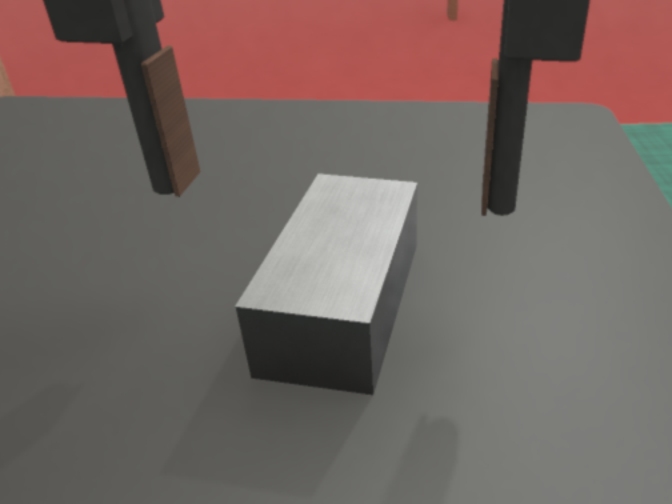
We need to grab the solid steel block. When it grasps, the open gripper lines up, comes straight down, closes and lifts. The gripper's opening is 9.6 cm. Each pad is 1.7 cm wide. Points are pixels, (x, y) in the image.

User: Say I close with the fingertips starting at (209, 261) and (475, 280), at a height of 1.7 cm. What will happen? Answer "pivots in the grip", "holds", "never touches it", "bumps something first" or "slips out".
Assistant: holds
